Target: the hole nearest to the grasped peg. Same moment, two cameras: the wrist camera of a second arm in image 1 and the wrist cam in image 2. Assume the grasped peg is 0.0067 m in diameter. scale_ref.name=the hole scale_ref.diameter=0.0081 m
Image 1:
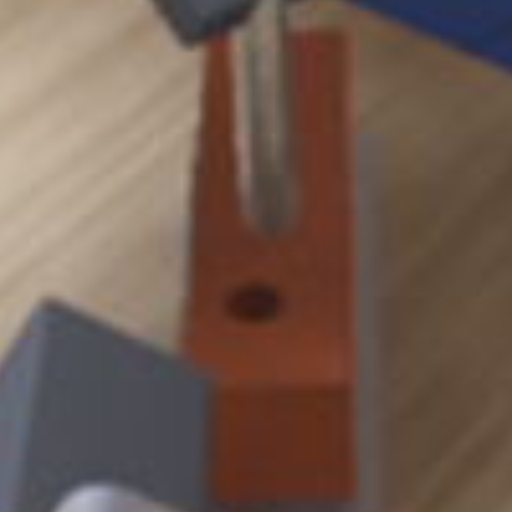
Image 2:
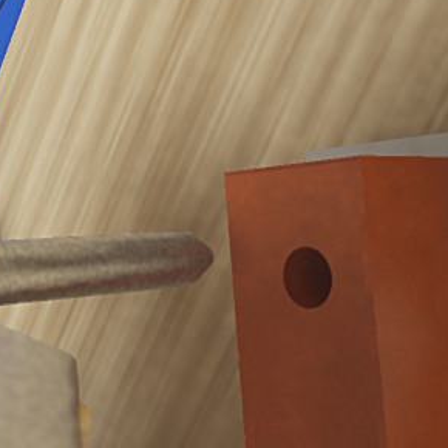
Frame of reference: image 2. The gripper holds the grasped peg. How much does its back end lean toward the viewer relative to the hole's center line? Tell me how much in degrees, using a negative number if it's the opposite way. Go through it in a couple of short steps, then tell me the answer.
If it were straight, the grasped peg would be seen about 43° from end-on
It's seen about 43° from end-on
Its back end leans 43 - 43 = 0°
So: 0
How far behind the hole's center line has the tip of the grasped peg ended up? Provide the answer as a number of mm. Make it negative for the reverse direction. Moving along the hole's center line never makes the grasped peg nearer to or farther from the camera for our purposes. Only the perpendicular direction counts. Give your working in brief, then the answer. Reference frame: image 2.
Image 2: leading end at (206, 256), hole at (307, 277)
Image 1: leading end at (270, 237), hole at (254, 302)
Let g be the gap along the axis, d the offset away from image 2's camera, and s the offset downward in image 2
s ≈ -3.8 mm
In image 2 it looks 12.0 mm out along the axis: 0.62 g + 0.79 d + 0.02 s = 12.0
In image 1 it looks 2.6 mm across the axis (right is positive): 1.0 d + 0.03 s = 2.6
Solving: g = 16.0 mm, d = 2.7 mm
So: +2.7
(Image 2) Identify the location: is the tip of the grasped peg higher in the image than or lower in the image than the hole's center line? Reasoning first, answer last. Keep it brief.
Leading end at (206, 256), hole at (307, 277)
Gap along the axis ≈ 16.1 mm
Pushed straight in, it lands at (287, 250)
Its miss has a component of 29.1 px toward the top of the picture
Scale that way ≈ 7.64 px/mm
Offset = 29.1 / 7.64 = 3.8 mm
So: Higher
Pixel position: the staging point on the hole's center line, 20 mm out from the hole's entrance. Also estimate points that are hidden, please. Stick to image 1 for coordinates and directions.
(247, 196)
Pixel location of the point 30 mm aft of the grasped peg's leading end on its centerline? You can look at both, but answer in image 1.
(260, 57)
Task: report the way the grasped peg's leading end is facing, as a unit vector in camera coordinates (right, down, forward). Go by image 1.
[0.01, 0.69, 0.73]
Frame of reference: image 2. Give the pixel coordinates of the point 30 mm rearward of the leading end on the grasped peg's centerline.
(13, 271)
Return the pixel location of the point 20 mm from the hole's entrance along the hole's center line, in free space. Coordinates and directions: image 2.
(203, 288)
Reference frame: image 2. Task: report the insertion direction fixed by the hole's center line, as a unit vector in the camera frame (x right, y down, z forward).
[0.72, 0.06, 0.69]
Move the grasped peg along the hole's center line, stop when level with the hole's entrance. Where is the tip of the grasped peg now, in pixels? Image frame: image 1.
(274, 321)
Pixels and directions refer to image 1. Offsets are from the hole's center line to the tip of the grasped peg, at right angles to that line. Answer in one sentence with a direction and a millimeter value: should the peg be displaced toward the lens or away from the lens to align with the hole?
It should be displaced 3.9 mm away from the lens.
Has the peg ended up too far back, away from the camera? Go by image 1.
No
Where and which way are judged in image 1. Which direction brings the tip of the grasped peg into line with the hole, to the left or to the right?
Left
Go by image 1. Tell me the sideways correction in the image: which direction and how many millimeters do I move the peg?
Left, 2.7 mm
